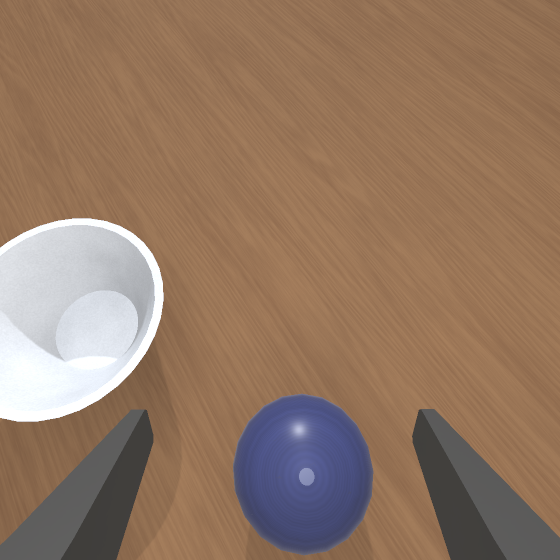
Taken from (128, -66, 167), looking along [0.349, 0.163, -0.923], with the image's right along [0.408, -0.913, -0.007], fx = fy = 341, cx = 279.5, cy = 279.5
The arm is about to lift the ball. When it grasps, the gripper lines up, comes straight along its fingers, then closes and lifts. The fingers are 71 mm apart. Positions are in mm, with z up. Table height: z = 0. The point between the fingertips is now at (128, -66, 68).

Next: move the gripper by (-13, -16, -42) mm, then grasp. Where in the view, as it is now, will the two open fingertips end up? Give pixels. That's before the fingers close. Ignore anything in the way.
(210, 479) and (408, 479)

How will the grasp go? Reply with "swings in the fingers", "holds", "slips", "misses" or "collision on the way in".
holds

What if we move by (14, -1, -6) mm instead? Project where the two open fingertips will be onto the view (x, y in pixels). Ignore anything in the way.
(185, 379) and (423, 379)

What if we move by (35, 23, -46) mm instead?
(187, 320) and (349, 320)

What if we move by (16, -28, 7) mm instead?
(267, 410) and (550, 410)
